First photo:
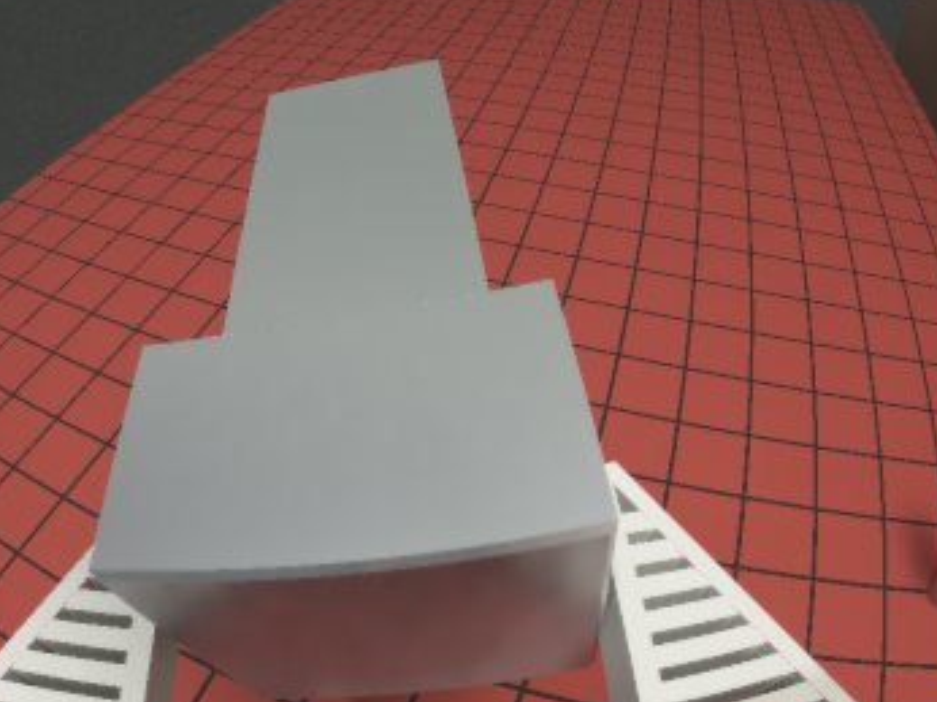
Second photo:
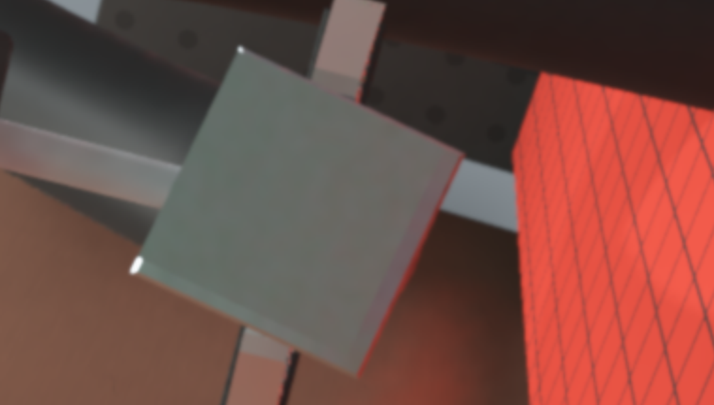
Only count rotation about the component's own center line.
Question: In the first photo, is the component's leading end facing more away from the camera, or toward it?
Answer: away
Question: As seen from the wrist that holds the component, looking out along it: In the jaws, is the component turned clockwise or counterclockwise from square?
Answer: counterclockwise
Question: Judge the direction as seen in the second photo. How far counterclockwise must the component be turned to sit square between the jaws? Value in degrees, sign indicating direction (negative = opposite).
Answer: +11
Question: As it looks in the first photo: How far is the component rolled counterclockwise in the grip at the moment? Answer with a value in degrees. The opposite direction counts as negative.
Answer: +11
